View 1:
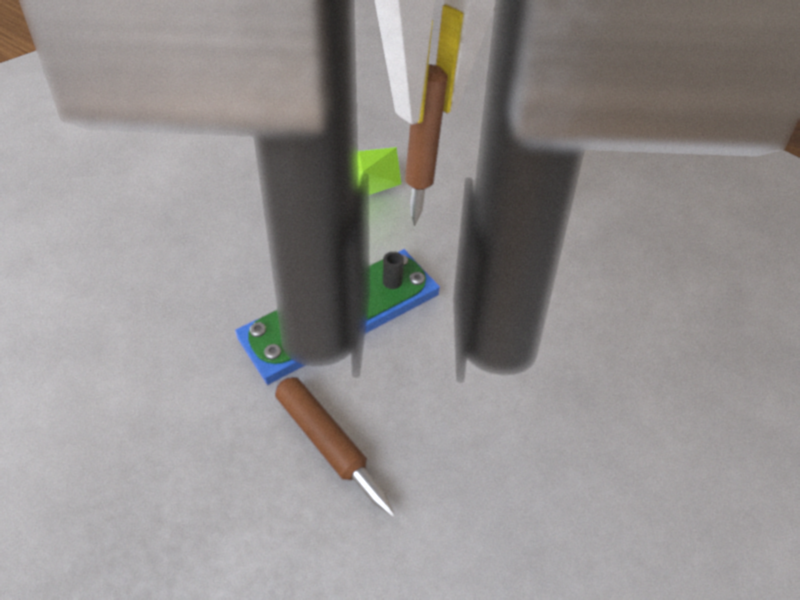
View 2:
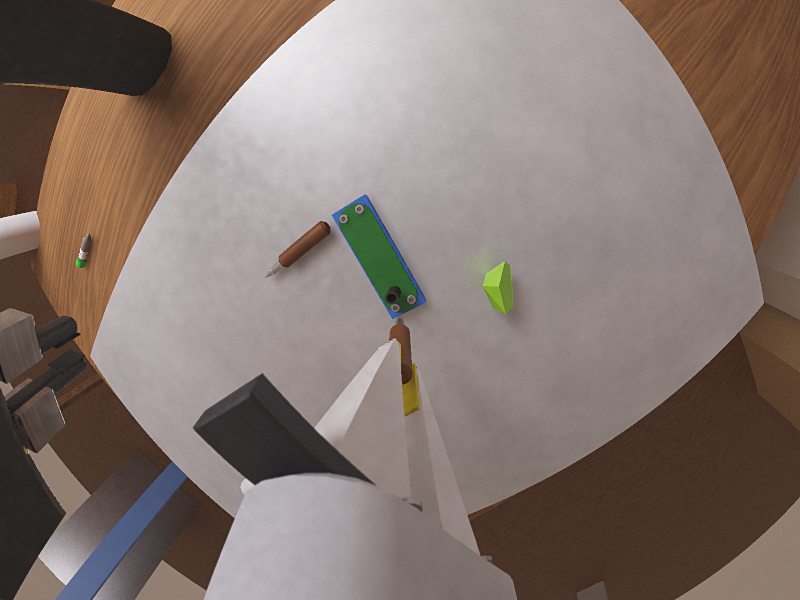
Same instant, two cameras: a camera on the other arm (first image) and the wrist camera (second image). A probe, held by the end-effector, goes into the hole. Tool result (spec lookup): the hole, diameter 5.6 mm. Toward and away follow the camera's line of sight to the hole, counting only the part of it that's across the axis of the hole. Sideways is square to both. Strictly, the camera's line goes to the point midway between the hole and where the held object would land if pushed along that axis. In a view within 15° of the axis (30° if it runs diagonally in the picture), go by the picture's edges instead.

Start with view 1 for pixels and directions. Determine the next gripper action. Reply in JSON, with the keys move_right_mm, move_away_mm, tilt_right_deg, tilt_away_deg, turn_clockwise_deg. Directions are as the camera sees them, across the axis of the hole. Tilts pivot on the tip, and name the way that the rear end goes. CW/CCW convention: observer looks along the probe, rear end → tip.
{"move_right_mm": -7.2, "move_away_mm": -7.6, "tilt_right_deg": -1, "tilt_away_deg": -8, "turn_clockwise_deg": 0}
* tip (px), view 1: (414, 225)
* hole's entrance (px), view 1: (393, 258)
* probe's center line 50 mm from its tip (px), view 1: (428, 103)
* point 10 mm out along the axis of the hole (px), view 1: (394, 241)
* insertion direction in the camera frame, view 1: [-0.04, 0.62, 0.78]
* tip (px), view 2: (399, 318)
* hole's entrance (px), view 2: (391, 298)
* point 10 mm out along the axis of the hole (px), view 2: (389, 303)
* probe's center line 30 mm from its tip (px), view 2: (399, 341)
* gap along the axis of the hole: 11.6 mm
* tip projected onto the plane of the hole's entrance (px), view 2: (402, 311)
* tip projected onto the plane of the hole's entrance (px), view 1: (412, 246)
